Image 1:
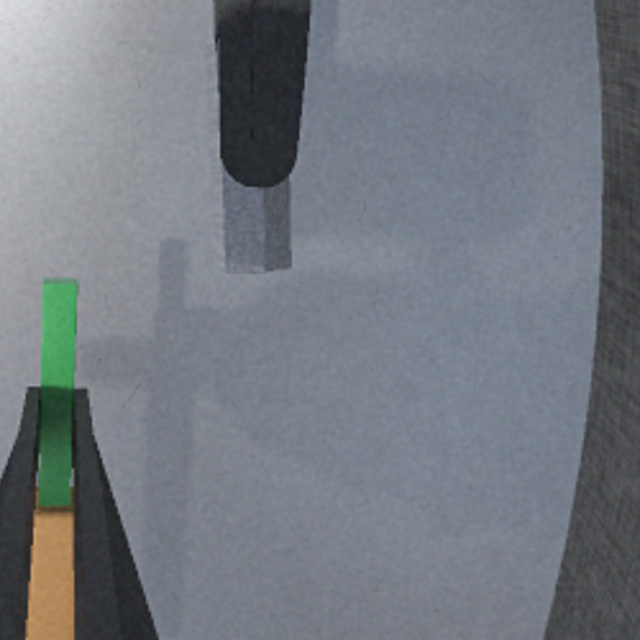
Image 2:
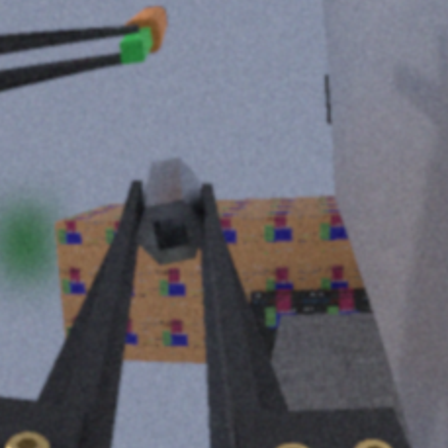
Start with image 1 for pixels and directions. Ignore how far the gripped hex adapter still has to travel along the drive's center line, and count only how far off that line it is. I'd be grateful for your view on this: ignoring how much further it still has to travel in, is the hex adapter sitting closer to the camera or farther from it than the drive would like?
farther
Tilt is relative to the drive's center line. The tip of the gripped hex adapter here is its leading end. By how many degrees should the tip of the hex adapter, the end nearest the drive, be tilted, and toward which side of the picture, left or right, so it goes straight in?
5° to the left
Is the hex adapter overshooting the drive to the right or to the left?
right
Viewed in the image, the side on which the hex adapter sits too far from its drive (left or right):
Right
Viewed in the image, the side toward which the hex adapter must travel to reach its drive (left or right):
Left
